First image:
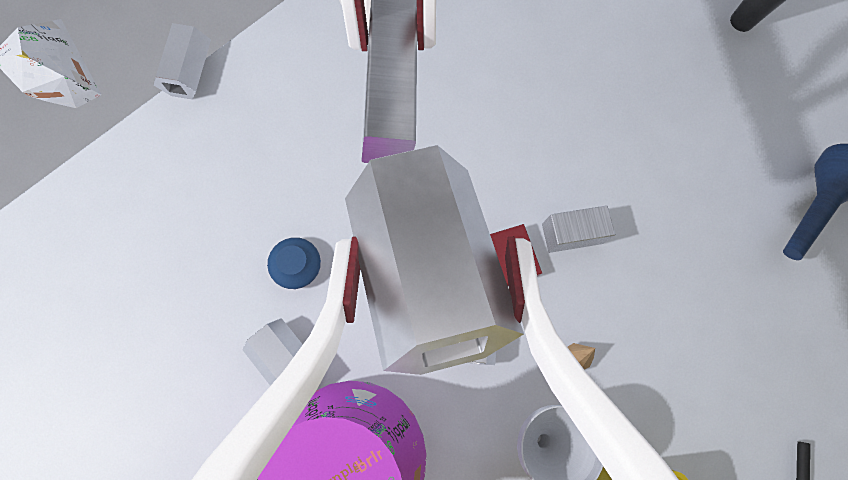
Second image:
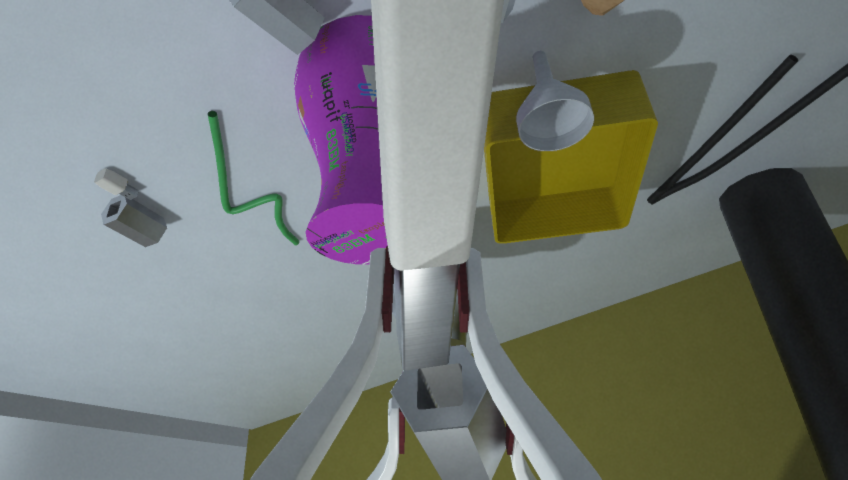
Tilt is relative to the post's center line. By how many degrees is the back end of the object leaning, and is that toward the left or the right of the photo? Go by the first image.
14°, toward the right.
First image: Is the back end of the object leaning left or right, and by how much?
Right, 14°
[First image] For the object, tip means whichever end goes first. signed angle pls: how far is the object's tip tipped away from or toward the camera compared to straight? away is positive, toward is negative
+5°
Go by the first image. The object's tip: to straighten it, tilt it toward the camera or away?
Toward, by 5°.
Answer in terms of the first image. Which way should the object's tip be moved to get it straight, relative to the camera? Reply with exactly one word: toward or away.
toward
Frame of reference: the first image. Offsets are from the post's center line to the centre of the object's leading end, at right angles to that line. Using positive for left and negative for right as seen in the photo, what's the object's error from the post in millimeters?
-4.7 mm
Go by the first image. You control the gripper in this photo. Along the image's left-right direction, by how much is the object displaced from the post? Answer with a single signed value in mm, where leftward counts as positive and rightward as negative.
-4.7 mm
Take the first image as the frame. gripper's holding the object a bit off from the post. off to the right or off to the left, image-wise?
to the right
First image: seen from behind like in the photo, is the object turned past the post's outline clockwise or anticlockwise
anticlockwise
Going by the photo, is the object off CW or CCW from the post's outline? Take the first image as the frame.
It's off 10° CCW.
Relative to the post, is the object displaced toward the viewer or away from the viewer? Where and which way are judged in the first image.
Toward the viewer
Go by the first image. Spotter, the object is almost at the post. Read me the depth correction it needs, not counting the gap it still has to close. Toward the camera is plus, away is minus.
-6.3 mm
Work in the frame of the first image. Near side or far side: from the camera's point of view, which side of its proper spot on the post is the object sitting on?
Near side
